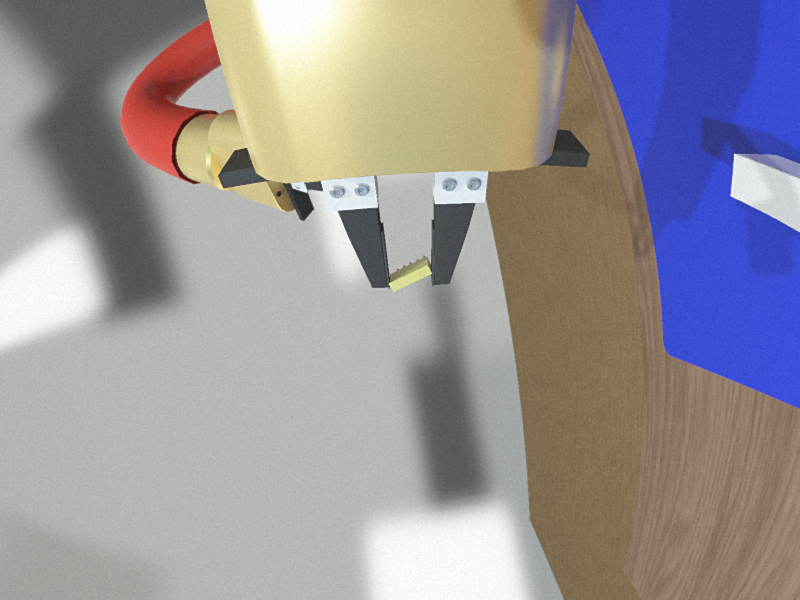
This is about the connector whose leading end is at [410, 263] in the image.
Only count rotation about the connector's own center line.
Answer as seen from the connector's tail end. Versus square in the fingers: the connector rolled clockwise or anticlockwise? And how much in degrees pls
Anticlockwise, 24°
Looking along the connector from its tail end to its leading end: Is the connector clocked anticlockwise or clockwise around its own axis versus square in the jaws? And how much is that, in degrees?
Anticlockwise, 24°
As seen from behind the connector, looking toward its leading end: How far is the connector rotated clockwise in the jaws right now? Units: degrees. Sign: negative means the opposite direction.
-24
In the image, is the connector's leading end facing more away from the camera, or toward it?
Away
